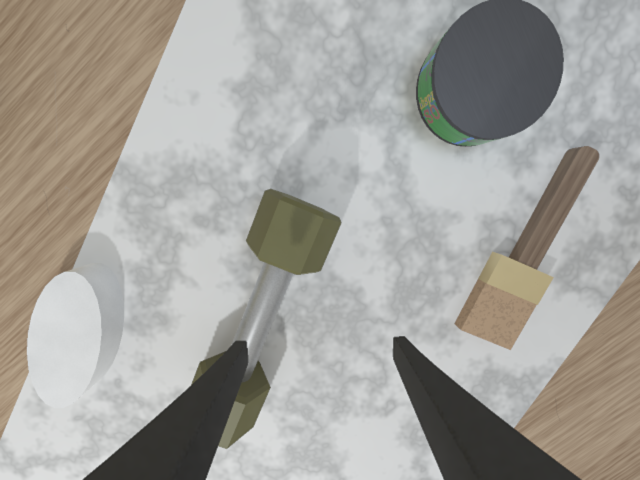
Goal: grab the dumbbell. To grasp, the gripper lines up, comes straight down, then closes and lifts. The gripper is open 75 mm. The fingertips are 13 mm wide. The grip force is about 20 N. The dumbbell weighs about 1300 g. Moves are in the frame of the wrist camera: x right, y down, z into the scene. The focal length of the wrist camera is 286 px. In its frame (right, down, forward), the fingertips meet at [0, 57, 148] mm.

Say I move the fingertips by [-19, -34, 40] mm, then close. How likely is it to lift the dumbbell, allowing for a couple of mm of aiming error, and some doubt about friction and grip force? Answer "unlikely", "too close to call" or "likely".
unlikely

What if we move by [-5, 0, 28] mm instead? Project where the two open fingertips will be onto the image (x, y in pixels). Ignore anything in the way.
[251, 333] and [373, 330]

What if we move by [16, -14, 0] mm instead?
[279, 323] and [424, 320]

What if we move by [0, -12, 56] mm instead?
[267, 303] and [372, 300]

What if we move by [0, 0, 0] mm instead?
[247, 351] and [392, 347]

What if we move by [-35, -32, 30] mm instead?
[204, 280] and [324, 277]

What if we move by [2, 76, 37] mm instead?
[265, 447] and [381, 444]

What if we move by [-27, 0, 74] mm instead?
[237, 314] and [334, 311]

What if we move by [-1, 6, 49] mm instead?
[263, 331] and [372, 328]
